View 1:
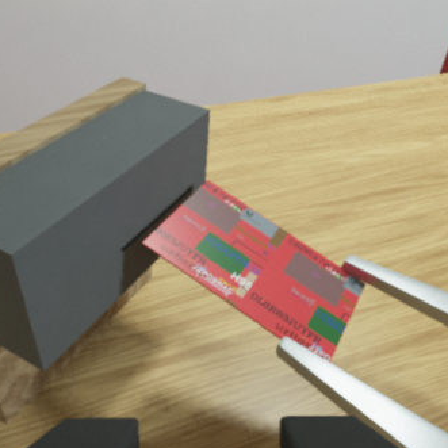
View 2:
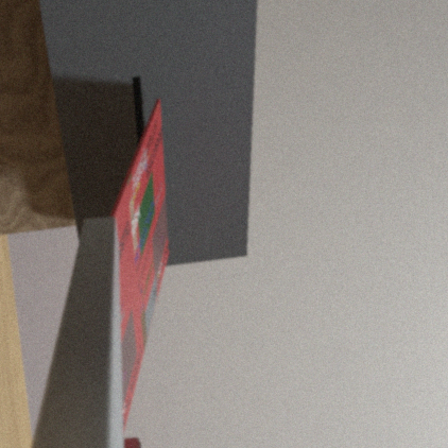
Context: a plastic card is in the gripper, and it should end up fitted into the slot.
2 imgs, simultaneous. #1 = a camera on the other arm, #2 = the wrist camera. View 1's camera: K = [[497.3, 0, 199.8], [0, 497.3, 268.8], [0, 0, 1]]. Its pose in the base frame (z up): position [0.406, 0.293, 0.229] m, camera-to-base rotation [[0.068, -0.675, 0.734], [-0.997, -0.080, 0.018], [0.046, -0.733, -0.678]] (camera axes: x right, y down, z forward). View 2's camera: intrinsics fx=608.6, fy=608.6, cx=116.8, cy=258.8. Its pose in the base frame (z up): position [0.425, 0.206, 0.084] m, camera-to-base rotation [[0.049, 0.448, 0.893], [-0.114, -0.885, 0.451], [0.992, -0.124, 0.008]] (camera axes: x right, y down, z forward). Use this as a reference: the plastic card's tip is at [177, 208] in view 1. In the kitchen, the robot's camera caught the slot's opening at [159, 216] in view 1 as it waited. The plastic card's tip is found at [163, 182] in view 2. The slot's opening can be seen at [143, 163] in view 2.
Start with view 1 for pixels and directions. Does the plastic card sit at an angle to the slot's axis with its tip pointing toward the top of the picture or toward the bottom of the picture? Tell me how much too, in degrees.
12 degrees up
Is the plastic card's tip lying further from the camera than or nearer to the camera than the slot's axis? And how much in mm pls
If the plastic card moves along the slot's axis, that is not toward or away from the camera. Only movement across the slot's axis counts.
1 mm nearer
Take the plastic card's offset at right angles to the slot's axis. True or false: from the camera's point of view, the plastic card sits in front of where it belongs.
True
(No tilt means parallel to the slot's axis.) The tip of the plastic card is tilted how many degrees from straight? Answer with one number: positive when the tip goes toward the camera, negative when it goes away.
+12°
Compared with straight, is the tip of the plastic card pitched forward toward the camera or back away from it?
The tip is pitched forward toward the camera.
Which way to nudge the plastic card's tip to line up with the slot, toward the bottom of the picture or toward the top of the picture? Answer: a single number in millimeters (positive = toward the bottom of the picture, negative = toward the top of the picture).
+6
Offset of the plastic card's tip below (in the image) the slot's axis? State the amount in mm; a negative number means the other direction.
-6
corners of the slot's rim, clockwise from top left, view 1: [120, 249], [192, 185], [192, 189], [121, 253]
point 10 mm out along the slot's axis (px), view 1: [178, 224]
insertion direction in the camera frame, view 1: [-0.86, -0.37, 0.34]
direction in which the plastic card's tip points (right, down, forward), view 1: [-0.82, -0.56, 0.12]
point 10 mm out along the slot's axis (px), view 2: [146, 179]
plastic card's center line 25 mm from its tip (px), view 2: [148, 230]
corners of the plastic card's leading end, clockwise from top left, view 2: [157, 103], [160, 103], [168, 249], [165, 249]
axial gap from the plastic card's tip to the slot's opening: 7 mm
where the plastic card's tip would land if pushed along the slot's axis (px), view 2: [160, 171]
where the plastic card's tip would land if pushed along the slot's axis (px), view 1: [163, 203]
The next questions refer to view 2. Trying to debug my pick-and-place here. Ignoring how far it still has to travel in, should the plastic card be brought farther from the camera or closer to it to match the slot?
Closer
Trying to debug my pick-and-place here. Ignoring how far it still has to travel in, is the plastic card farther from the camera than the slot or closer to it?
Farther
